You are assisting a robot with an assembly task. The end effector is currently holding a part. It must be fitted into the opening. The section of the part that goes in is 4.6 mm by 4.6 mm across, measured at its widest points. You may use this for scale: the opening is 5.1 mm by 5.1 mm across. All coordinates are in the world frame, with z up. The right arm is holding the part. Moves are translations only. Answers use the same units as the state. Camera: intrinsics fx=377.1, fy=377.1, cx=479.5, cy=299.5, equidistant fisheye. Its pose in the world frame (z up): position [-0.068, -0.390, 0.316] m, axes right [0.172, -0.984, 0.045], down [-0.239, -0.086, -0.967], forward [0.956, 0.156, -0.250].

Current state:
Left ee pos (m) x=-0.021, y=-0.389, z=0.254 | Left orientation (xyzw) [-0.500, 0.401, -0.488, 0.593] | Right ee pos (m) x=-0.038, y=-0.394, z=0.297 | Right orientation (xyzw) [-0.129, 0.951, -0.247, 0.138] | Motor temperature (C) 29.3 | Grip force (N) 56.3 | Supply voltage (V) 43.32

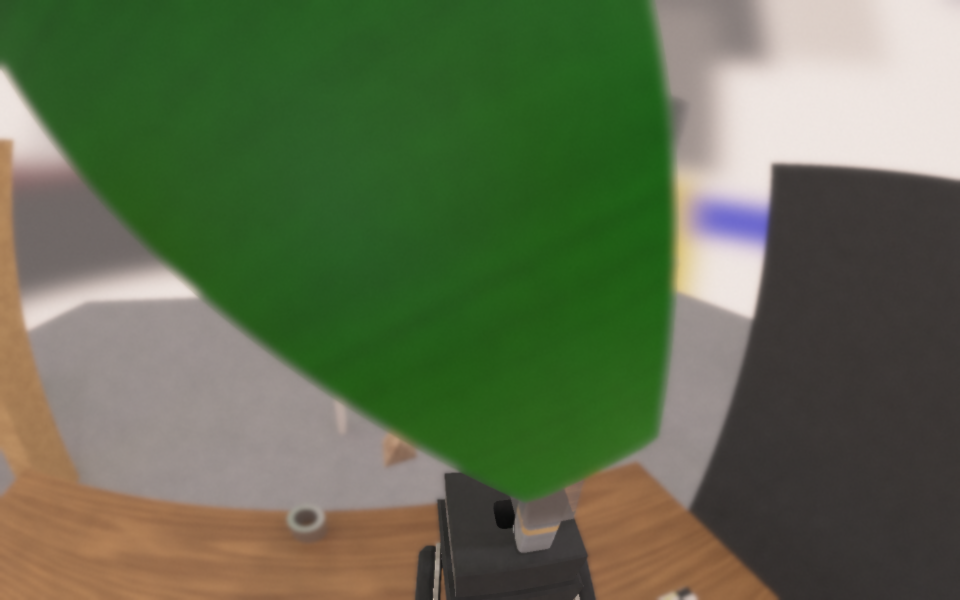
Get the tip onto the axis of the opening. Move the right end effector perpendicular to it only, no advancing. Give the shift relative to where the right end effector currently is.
x=0.005, y=0.003, z=0.001
